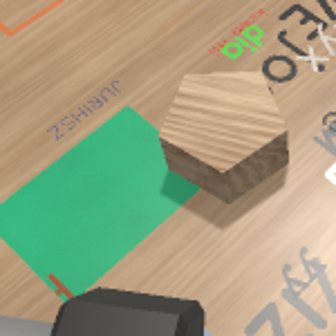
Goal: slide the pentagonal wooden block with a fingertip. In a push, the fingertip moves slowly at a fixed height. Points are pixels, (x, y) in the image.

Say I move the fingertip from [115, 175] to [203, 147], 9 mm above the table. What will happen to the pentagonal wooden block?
It slides along with almost no turn.
